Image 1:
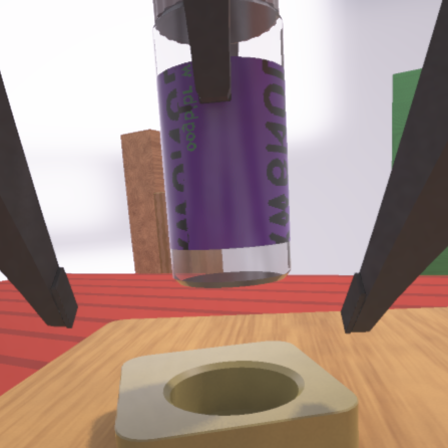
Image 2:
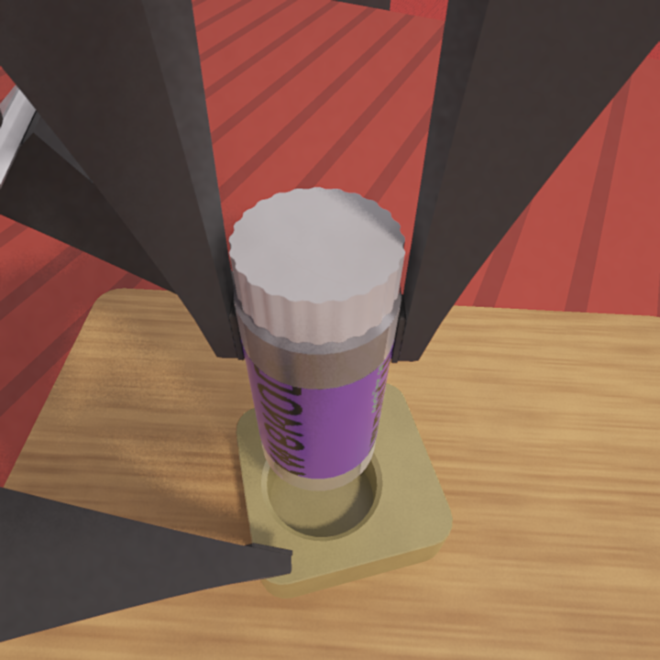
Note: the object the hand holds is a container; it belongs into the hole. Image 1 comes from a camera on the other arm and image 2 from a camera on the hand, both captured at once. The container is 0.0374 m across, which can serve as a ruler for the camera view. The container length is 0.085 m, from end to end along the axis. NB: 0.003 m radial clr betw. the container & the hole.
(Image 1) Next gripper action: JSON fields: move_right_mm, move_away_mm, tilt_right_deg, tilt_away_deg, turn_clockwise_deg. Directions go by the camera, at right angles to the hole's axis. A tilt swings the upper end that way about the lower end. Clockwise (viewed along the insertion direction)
{"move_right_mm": -1.8, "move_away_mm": 1.4, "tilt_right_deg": 0, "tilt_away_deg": 0, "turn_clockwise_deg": 0}
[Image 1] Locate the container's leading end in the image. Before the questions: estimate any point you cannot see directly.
(232, 278)
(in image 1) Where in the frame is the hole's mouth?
(233, 383)
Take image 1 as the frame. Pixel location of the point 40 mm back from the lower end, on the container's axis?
(224, 146)
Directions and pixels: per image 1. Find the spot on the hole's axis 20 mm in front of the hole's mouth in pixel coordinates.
(229, 326)
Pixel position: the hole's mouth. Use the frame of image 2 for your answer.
(322, 478)
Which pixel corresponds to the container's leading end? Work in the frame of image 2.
(318, 438)
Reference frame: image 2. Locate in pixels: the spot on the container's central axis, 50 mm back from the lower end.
(318, 346)
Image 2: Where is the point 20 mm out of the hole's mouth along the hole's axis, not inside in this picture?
(322, 455)
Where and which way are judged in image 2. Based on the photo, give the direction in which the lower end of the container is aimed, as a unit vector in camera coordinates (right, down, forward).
[-0.01, 0.64, 0.77]
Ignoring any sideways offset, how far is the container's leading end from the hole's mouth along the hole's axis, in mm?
35.9 mm
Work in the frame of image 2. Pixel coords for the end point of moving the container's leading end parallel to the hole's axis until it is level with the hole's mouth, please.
(318, 482)
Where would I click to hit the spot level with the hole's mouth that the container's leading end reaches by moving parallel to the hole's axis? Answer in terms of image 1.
(238, 385)
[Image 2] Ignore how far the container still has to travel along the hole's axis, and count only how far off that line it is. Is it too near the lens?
Yes
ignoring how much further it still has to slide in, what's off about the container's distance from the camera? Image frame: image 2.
it's too close
